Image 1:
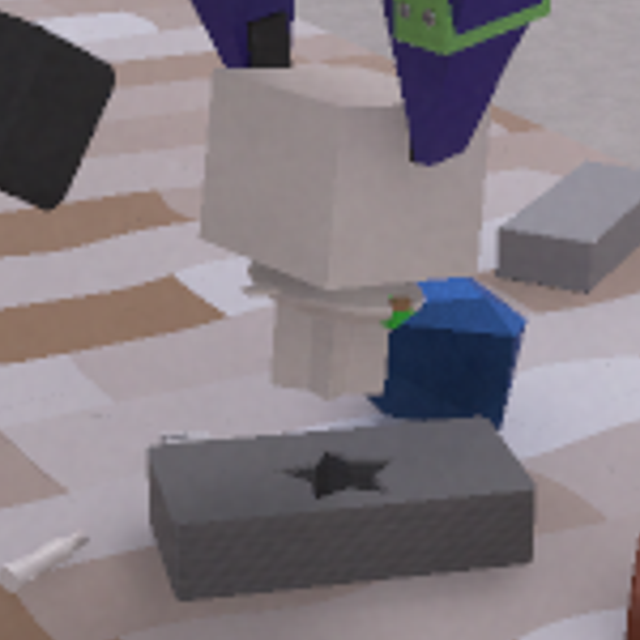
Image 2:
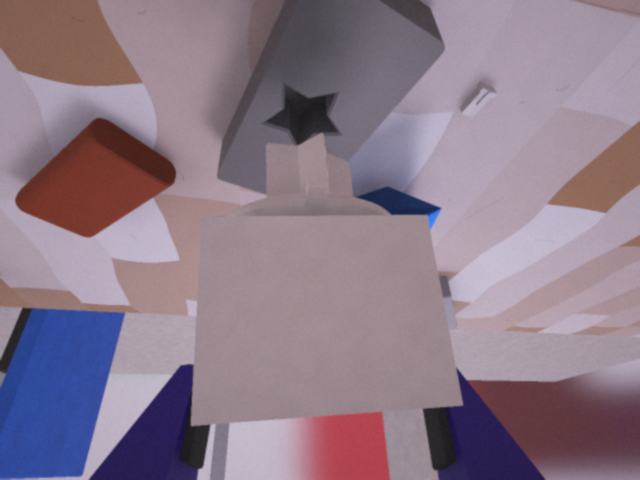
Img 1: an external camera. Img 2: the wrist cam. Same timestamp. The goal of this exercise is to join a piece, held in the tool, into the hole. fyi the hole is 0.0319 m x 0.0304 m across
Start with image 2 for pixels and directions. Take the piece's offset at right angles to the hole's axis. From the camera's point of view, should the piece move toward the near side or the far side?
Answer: Toward the far side.

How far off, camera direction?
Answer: 5 mm too close to the camera.

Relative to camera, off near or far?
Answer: Near

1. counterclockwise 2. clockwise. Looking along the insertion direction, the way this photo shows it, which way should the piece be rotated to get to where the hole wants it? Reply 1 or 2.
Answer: 2

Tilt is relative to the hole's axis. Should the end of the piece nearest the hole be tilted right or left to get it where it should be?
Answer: right

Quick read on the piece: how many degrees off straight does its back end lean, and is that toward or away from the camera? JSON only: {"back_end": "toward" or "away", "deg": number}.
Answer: {"back_end": "away", "deg": 8}
